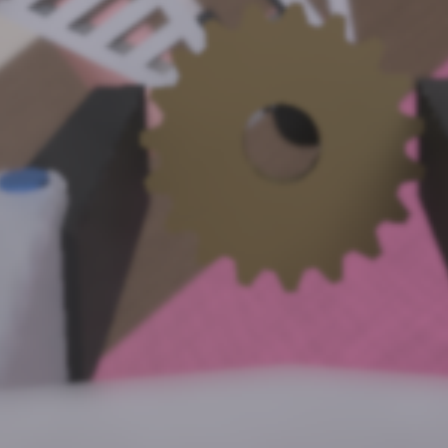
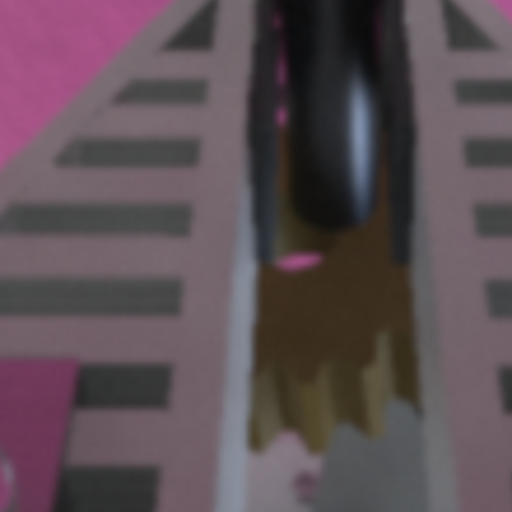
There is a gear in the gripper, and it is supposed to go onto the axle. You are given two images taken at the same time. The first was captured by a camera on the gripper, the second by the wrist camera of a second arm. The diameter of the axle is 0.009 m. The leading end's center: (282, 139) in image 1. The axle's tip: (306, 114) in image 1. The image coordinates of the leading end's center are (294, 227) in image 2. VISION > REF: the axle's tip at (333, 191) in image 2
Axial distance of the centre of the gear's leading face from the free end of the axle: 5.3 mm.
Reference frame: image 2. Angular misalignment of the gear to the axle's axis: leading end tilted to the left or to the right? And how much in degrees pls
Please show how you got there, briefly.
Leading end at (294, 227)
10 mm back along its center line: (304, 299)
If it were straight, that would be at (297, 289)
The difference has a component of 7.0 px to the right
At about 9.72 px/mm, that's 7.0 / 9.72 = 0.7 mm
Its tail end leans asin(0.7 / 10) = 4° that way, so its leading end points to the left
Answer: 4 degrees left
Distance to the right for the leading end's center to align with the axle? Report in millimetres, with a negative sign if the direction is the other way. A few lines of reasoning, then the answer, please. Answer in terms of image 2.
Leading end at (294, 227), axle at (333, 191)
Gap along the axis ≈ 5.3 mm
Pushed straight on, it lands at (292, 192)
Its miss has a component of 41.1 px to the left
Scale that way ≈ 10.33 px/mm
Offset = 41.1 / 10.33 = 4.0 mm
Answer: 4.0
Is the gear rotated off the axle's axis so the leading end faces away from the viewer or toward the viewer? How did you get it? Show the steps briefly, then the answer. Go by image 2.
Leading end at (294, 227)
10 mm back along its center line: (304, 299)
If it were straight, that would be at (297, 289)
The difference has a component of 10.6 px toward the viewer
At about 9.0 px/mm, that's 10.6 / 9.0 = 1.2 mm
Its tail end leans asin(1.2 / 10) = 7° that way, so its leading end points away from the viewer
Answer: Away
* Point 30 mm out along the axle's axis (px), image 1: (314, 164)
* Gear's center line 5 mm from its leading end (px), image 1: (281, 141)
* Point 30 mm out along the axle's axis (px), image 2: (338, 372)
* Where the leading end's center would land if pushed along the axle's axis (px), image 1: (281, 131)
